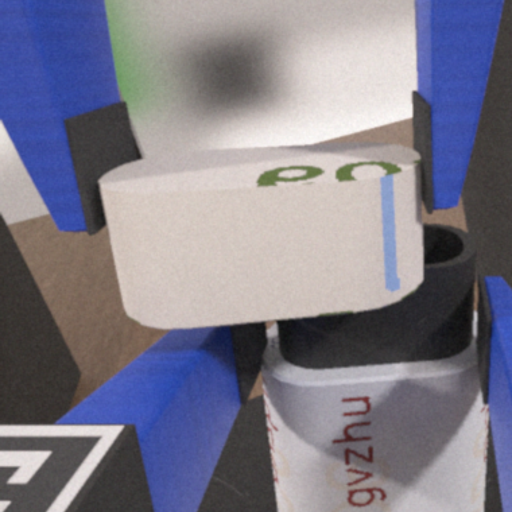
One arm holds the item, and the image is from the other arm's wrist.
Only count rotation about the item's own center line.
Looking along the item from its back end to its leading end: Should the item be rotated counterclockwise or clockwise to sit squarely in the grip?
clockwise
